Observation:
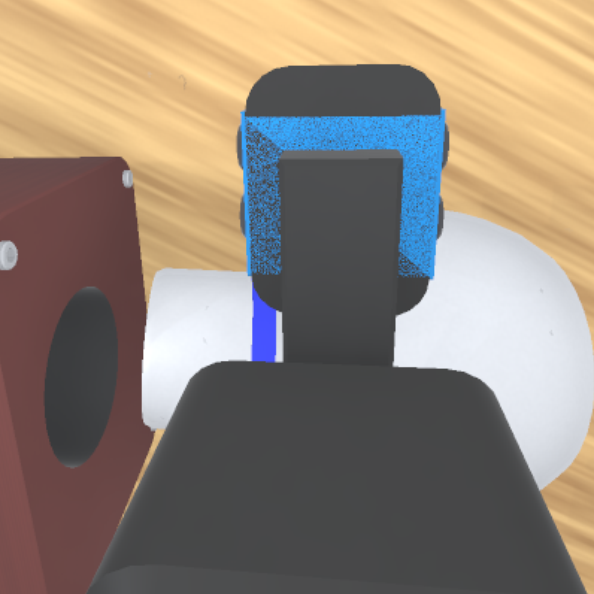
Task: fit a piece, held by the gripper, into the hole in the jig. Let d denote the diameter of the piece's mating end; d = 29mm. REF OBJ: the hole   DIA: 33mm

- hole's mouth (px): (87, 373)
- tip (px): (152, 345)
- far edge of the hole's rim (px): (117, 371)
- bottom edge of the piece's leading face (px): (146, 423)
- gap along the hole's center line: 0.0132 m
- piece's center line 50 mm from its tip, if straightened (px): (425, 347)
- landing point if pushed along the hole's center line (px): (82, 345)
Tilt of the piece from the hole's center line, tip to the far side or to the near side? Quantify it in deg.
near side, 10.7 degrees
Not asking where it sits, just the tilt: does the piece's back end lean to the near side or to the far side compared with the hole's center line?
far side
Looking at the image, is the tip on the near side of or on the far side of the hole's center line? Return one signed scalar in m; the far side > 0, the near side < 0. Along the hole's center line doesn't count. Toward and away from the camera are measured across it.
-0.0032
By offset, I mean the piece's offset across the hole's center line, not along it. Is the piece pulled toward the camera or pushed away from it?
pulled
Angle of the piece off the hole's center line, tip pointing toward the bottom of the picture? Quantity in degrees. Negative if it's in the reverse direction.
-1.2
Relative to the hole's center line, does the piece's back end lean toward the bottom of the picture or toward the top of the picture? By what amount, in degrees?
down, 1.2 degrees
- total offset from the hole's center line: 0.0061 m
